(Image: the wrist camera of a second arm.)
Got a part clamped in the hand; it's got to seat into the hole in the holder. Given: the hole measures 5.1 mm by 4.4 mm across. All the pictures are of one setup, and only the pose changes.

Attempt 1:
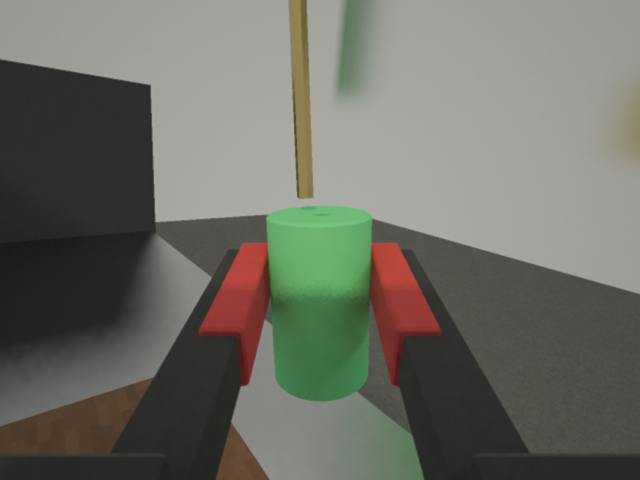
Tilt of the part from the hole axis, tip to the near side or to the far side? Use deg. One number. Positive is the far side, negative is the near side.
-3
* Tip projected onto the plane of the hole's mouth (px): (305, 213)

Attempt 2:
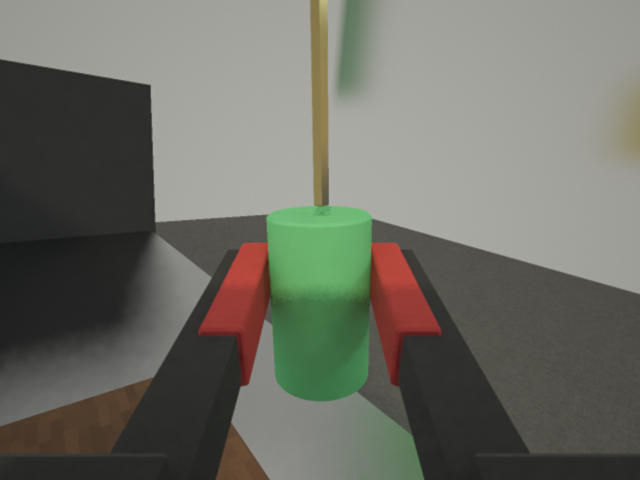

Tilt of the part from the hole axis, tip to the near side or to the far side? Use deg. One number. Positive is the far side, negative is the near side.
0
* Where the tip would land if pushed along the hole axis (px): (321, 214)

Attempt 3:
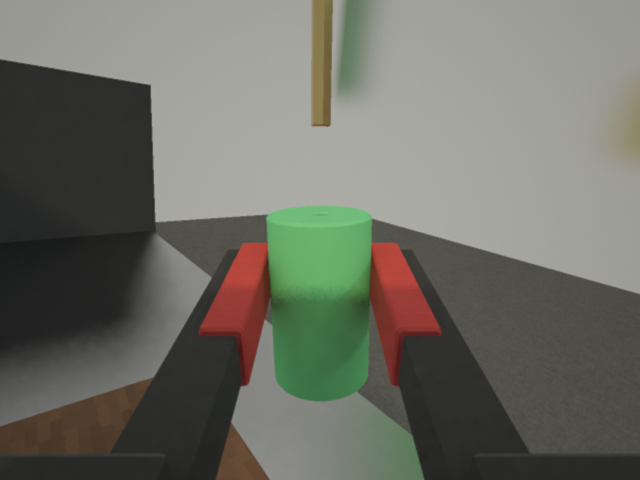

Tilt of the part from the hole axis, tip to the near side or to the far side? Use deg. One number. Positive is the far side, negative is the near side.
0
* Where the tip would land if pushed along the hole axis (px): (321, 223)

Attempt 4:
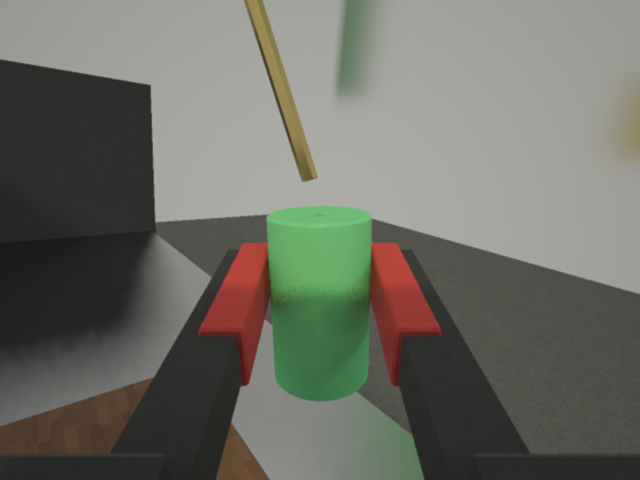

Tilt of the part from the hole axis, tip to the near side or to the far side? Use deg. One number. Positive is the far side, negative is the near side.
-6
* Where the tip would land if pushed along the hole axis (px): (310, 212)

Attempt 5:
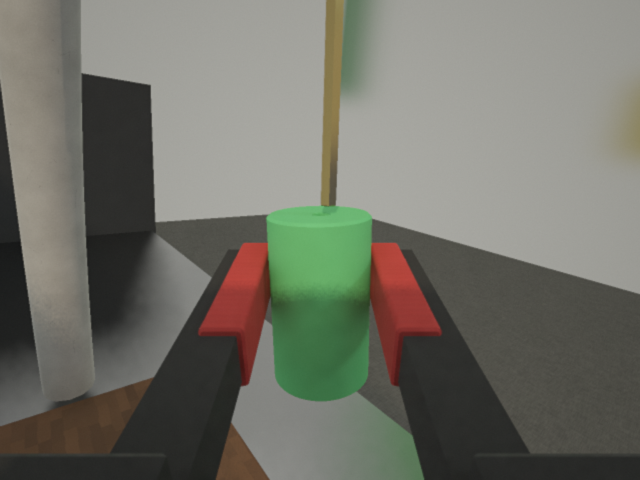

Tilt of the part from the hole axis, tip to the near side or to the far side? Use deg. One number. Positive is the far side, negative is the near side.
1
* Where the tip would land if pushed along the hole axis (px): (328, 214)

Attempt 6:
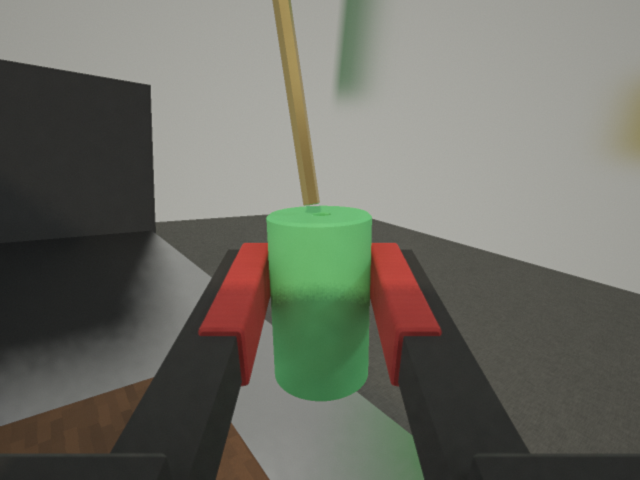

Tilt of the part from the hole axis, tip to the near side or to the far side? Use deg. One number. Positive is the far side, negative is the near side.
-6
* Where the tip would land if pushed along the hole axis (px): (312, 215)

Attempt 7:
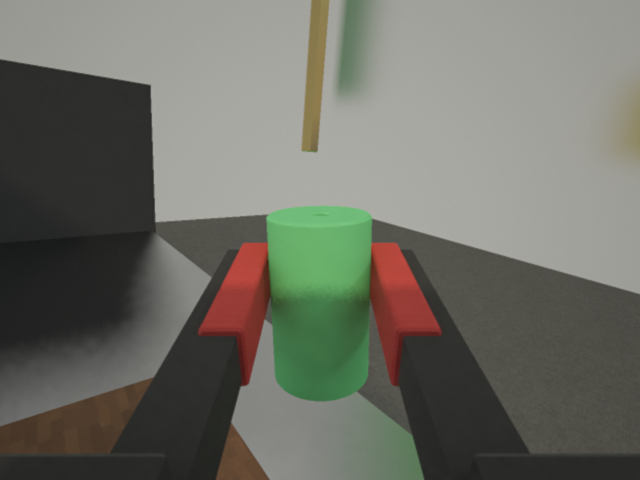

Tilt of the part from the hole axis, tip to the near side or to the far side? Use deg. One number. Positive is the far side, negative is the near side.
-1
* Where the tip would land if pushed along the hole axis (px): (310, 216)

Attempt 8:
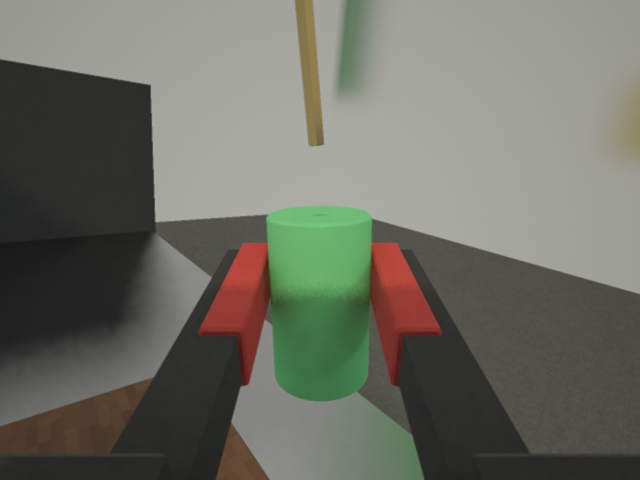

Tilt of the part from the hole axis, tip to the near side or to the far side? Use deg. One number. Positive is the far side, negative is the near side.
7
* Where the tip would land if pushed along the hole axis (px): (317, 213)
